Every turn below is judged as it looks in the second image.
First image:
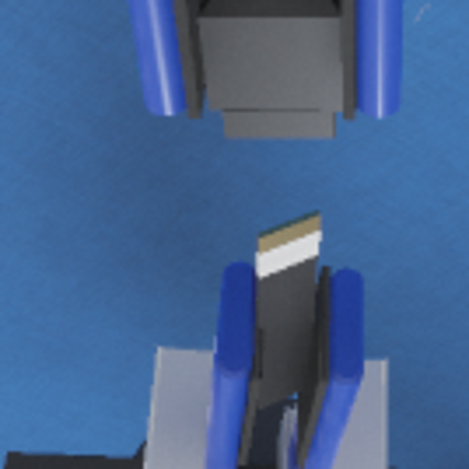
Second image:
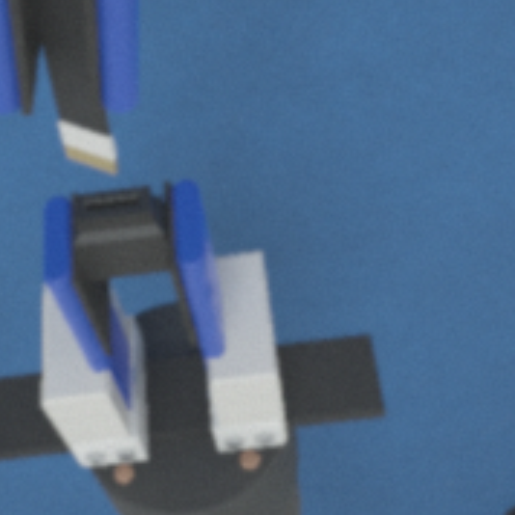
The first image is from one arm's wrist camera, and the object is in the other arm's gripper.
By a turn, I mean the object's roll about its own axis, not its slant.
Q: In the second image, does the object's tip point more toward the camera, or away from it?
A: Away
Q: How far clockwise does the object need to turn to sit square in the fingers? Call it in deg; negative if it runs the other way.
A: -27
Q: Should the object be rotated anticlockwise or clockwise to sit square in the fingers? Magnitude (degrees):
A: 27 deg anticlockwise
